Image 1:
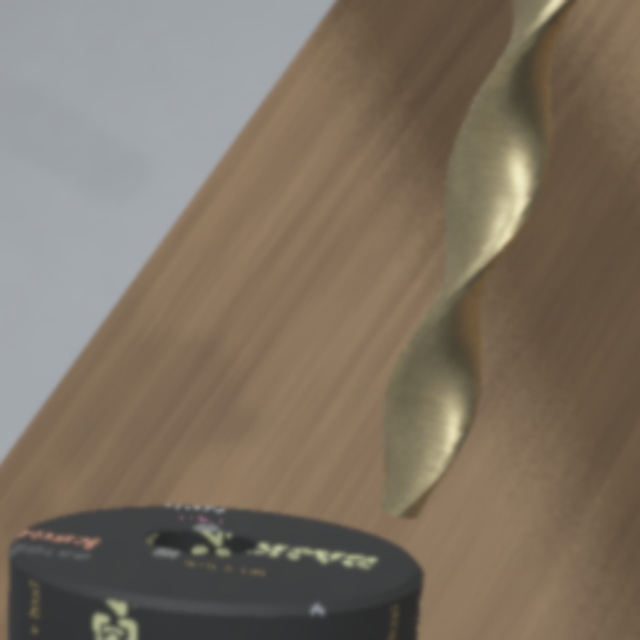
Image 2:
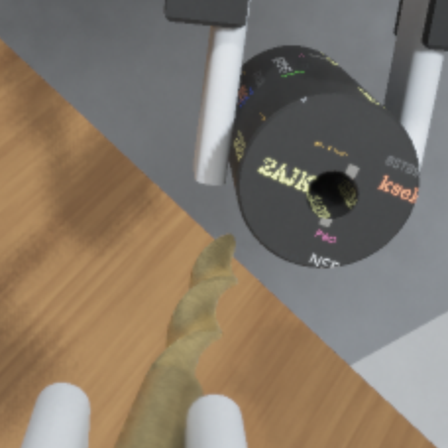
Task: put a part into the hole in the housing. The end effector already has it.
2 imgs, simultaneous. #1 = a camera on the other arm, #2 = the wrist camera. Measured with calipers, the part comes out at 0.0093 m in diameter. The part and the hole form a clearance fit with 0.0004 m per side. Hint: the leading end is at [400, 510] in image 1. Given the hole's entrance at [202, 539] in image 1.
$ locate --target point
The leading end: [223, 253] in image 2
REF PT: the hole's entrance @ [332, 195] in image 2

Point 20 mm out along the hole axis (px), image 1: [215, 317]
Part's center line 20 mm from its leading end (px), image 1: [454, 318]
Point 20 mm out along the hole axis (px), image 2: [351, 230]
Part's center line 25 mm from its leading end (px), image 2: [205, 302]
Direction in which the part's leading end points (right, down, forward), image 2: [0.21, -0.32, 0.92]
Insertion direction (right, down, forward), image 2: [0.04, -0.34, 0.94]
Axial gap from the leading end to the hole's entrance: 1.0 mm
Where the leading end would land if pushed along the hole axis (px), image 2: [222, 251]
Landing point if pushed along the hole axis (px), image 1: [399, 519]
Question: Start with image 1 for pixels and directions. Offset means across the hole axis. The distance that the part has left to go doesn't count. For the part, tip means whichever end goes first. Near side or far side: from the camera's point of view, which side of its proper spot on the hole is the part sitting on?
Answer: Far side
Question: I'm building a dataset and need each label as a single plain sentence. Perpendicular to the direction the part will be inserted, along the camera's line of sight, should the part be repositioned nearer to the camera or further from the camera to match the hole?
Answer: It should be repositioned nearer to the camera.
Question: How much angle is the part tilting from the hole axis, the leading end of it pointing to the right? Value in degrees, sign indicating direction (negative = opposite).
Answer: -10
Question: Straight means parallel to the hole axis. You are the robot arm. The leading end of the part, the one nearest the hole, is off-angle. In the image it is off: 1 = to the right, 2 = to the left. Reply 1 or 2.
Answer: 2
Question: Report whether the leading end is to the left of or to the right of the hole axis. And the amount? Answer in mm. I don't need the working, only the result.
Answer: 18.7 mm right
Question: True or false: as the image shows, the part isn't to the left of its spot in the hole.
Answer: True
